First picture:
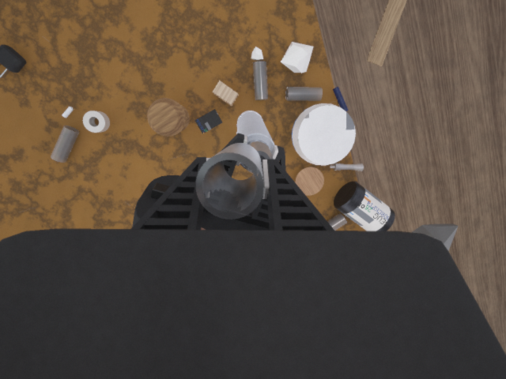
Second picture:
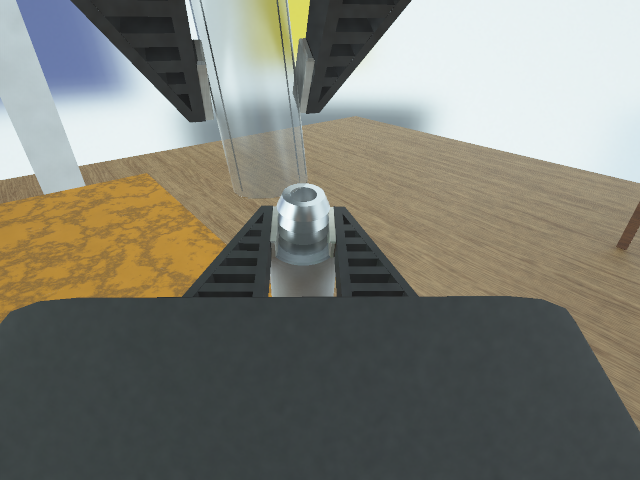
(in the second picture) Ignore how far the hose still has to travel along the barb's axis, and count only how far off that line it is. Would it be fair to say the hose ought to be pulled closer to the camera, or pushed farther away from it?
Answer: pushed
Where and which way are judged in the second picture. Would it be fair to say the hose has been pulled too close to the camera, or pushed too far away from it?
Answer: pulled
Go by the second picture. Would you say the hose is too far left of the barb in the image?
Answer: Yes
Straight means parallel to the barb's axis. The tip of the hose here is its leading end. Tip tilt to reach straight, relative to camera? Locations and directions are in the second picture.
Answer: 9° away from the camera.
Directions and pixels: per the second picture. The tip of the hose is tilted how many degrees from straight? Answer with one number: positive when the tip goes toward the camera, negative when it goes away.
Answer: +9°
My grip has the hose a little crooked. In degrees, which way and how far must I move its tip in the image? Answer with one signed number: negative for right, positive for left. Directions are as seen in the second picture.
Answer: 6°
